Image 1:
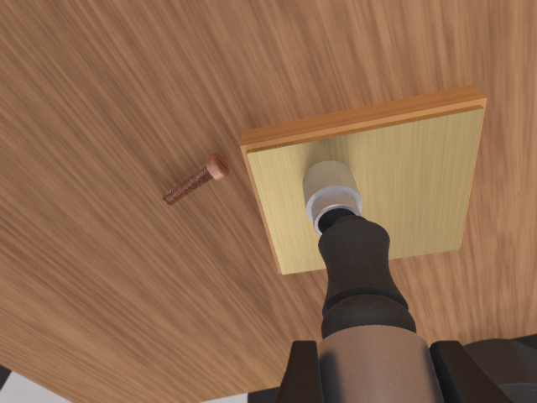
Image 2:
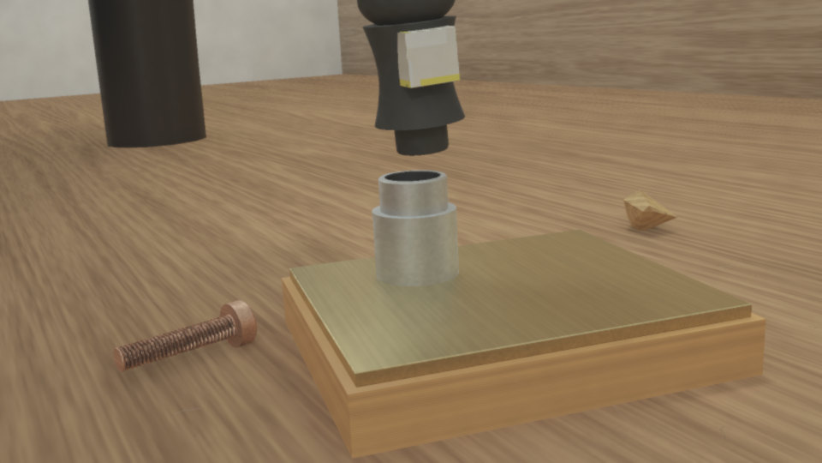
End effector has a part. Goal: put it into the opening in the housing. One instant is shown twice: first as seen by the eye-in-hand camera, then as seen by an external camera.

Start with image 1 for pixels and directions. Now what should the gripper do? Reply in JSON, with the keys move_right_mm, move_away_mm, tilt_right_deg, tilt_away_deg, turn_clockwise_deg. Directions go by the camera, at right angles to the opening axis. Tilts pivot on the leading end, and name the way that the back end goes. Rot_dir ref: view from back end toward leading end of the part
{"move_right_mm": -3.9, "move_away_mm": 1.9, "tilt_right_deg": 4, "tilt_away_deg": -2, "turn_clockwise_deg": 0}

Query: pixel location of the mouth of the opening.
[337, 223]

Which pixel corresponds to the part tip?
[350, 228]

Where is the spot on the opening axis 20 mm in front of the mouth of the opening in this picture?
[347, 266]

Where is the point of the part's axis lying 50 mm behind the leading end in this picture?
[376, 385]

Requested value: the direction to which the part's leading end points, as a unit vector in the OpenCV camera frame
[0.06, -0.66, 0.75]

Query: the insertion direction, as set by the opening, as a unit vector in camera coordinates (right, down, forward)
[0.00, -0.62, 0.79]

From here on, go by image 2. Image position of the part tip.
[422, 149]

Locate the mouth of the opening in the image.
[412, 175]

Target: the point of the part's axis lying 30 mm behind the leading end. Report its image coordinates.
[409, 27]

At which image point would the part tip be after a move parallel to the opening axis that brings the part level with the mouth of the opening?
[423, 173]

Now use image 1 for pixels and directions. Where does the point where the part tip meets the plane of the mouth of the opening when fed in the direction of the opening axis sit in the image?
[347, 217]

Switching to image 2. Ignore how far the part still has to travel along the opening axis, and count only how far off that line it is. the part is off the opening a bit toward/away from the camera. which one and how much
away, 3.3 mm

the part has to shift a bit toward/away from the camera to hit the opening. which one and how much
toward, 3.3 mm

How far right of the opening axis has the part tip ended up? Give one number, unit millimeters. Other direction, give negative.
+2.9

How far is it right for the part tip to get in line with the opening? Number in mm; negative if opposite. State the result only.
-2.9
